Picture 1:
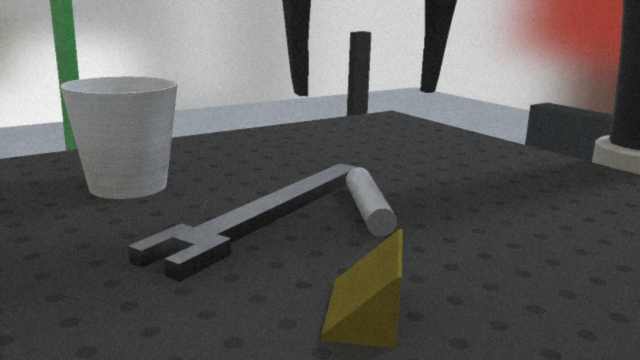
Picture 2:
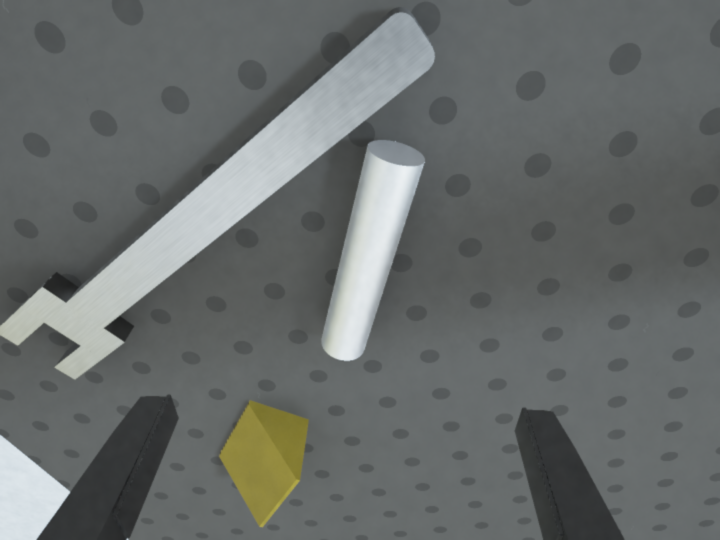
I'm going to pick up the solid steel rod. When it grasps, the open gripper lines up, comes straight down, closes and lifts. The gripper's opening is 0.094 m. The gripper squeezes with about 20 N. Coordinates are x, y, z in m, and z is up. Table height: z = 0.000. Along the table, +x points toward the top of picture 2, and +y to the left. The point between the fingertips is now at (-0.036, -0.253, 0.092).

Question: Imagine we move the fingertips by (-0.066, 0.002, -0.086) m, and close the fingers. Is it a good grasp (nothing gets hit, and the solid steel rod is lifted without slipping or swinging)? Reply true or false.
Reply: false

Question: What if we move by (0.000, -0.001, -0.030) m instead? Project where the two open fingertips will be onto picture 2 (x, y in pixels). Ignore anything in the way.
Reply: (211, 331) and (500, 341)

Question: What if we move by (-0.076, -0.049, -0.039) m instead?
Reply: (358, 446) and (576, 454)

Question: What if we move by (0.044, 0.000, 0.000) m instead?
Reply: (129, 279) and (557, 292)

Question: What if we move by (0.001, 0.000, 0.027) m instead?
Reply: (132, 498) and (547, 515)

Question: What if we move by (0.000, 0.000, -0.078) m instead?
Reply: (242, 249) and (473, 256)

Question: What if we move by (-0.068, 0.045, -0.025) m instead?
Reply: (127, 458) and (357, 467)

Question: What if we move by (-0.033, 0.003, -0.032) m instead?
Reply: (219, 390) and (472, 399)
